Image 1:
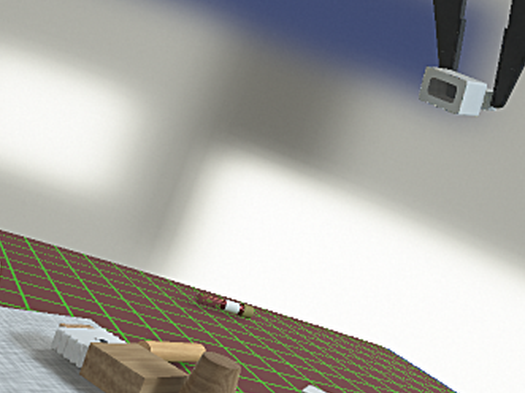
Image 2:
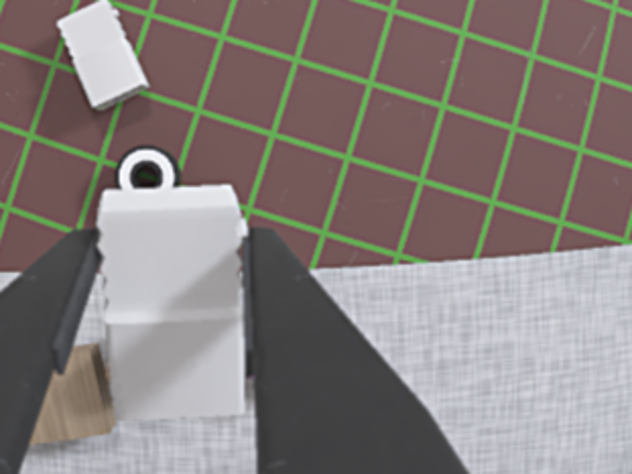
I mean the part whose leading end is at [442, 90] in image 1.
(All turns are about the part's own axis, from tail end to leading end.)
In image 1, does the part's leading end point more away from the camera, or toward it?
Toward
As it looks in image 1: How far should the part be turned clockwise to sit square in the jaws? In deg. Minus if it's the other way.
-5.4
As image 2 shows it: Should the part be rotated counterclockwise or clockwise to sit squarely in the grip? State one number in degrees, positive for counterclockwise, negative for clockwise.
-5.4
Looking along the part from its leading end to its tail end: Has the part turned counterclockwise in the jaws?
No
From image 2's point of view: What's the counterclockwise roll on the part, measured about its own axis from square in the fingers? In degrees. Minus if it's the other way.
+5.4
